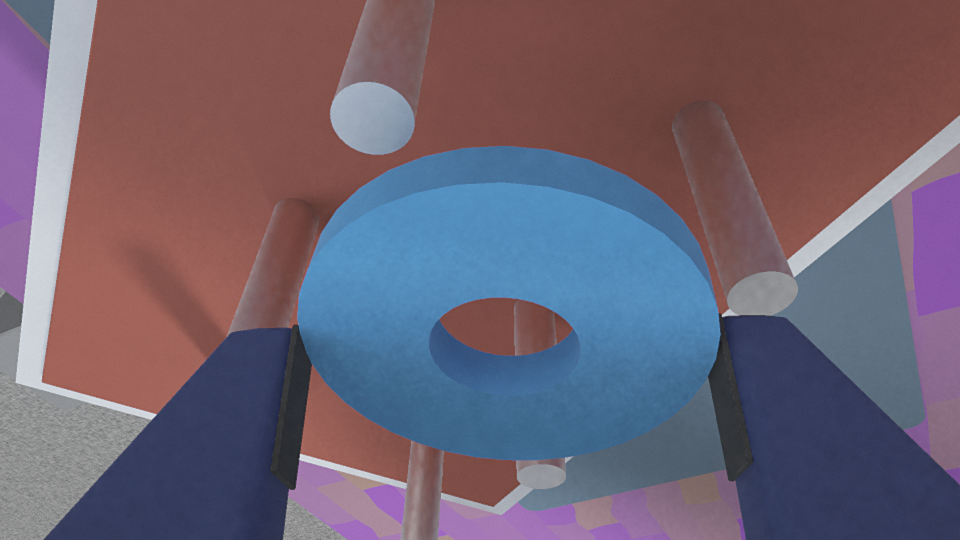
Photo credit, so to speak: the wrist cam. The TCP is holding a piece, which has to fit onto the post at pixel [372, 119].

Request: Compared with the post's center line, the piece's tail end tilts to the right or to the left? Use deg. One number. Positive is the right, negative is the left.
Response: -3

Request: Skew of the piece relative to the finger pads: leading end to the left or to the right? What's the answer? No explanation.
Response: Right

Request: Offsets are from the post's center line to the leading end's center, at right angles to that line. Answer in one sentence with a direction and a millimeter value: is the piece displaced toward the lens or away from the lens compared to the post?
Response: It is displaced 15.3 mm away from the lens.

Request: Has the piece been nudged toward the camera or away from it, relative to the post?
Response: Away from it

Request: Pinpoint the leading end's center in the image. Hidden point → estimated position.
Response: (506, 310)

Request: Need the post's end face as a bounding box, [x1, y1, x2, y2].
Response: [330, 82, 414, 154]

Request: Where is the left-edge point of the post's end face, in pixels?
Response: (330, 115)

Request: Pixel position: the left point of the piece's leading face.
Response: (312, 283)

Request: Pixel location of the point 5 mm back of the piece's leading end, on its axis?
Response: (504, 343)

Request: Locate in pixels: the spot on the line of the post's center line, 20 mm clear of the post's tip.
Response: (343, 238)

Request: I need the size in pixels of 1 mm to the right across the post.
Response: 9.0

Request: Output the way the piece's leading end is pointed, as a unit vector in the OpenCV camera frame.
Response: [0.08, -0.69, 0.72]

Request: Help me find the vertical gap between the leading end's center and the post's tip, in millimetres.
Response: 12.9 mm

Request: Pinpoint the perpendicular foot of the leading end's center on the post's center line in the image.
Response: (355, 190)

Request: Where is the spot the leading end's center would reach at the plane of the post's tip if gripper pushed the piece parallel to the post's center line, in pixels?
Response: (506, 236)

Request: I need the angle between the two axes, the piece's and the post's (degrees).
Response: 3°
